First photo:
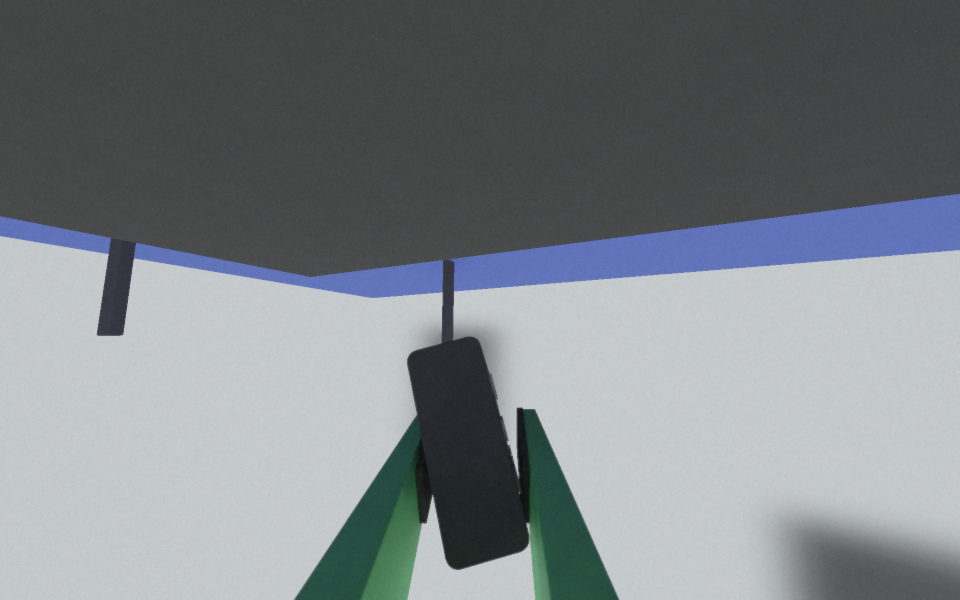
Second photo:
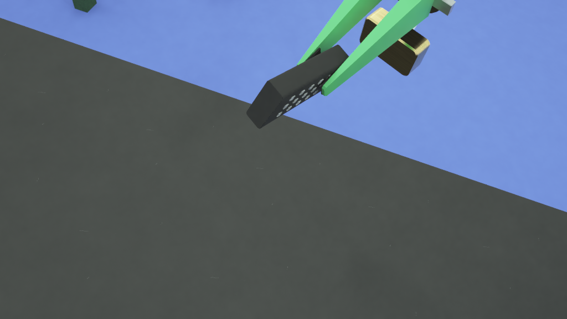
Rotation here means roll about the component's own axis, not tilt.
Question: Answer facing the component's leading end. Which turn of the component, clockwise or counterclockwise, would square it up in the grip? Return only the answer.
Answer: counterclockwise
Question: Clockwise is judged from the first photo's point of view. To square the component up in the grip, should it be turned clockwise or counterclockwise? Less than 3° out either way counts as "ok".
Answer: clockwise
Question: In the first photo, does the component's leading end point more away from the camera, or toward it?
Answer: away
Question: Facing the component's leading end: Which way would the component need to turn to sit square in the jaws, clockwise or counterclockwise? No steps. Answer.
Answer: counterclockwise
